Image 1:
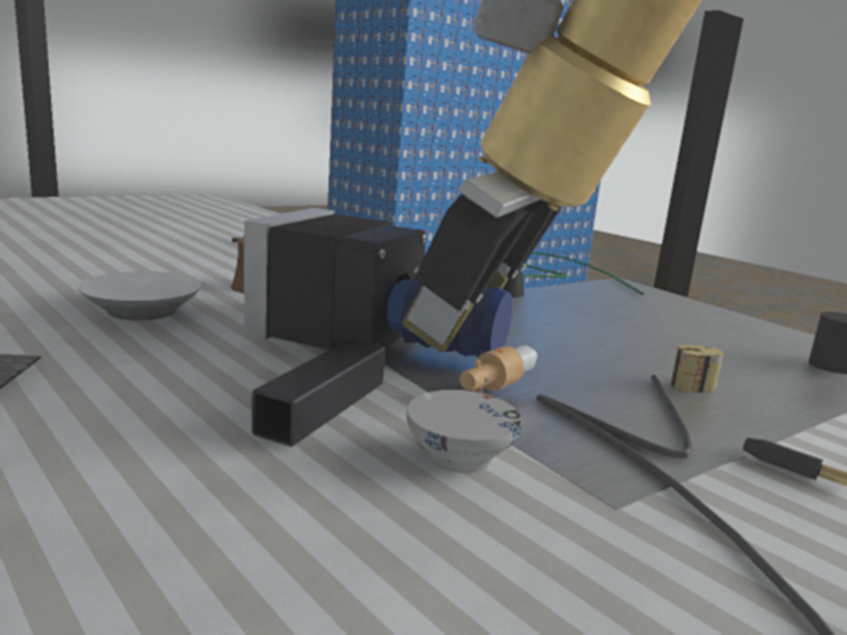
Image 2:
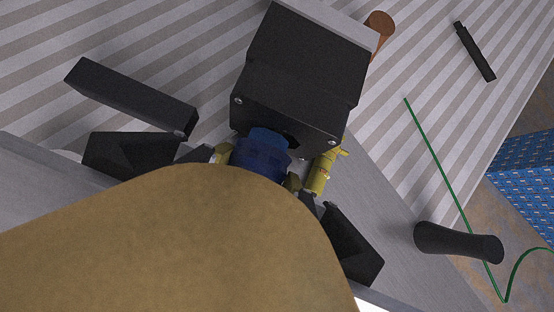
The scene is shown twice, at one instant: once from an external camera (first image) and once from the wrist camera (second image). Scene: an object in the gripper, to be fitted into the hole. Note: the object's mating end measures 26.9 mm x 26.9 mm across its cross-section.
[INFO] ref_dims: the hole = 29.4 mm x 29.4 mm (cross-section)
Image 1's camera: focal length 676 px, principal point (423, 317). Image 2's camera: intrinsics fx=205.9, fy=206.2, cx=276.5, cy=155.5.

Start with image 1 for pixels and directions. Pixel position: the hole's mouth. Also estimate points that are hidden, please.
(401, 299)
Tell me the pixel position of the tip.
(397, 304)
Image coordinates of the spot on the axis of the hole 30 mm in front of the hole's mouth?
(450, 309)
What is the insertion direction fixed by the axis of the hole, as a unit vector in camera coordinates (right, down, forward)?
[-0.92, -0.18, 0.35]
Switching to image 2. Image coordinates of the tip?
(269, 137)
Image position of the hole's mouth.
(278, 139)
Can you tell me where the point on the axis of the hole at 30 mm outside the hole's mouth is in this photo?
(263, 179)
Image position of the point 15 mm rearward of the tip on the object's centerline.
(261, 156)
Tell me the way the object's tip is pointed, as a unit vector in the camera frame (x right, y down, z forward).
[0.34, -0.90, 0.26]
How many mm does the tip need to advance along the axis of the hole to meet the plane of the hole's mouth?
0.7 mm
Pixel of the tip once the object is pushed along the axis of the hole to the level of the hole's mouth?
(270, 136)
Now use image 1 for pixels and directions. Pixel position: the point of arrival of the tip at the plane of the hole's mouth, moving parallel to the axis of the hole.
(396, 304)
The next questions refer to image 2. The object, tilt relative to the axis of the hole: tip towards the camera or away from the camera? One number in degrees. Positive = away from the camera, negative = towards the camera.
-1
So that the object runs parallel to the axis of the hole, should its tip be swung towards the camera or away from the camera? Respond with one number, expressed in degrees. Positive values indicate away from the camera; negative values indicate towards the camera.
+1
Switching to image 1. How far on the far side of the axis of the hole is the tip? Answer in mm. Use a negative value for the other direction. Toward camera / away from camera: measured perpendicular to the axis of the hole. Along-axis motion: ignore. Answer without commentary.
-5.4
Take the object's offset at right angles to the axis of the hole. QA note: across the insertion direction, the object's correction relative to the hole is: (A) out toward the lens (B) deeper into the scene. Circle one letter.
B
